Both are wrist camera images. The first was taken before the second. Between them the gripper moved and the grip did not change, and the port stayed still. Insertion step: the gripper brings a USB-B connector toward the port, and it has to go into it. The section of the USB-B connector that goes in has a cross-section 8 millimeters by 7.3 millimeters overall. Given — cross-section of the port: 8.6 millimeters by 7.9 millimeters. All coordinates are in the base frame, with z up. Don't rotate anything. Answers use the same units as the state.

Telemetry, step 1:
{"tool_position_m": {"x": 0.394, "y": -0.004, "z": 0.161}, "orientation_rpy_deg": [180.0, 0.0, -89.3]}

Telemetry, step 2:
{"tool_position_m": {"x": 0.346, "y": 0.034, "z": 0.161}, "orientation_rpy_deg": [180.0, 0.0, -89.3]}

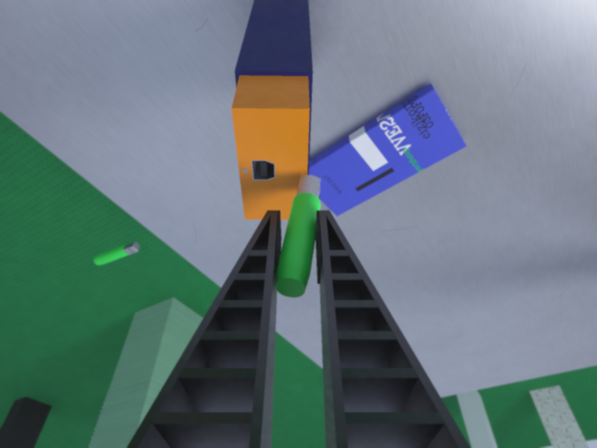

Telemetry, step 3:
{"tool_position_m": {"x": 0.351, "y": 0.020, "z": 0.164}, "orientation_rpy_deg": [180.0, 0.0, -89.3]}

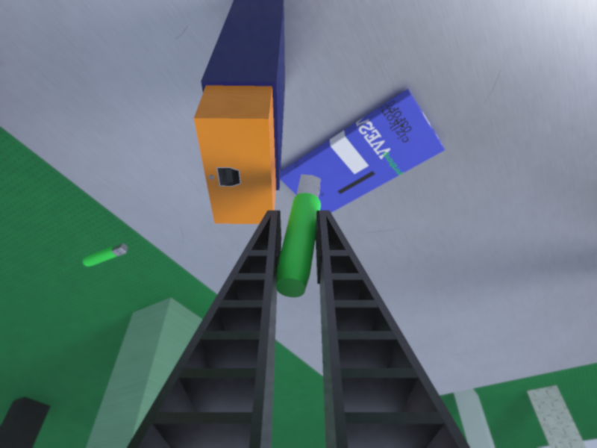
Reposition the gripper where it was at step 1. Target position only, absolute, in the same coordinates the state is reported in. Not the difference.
{"x": 0.394, "y": -0.004, "z": 0.161}
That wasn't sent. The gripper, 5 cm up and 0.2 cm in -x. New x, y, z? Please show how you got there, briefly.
Now at {"x": 0.351, "y": 0.020, "z": 0.164}
Move by {"x": -0.002, "y": 0.000, "z": 0.050}
x: 0.351 - 0.002 = 0.349
y: 0.020 + 0.000 = 0.020
z: 0.164 + 0.050 = 0.214
Answer: {"x": 0.349, "y": 0.020, "z": 0.214}
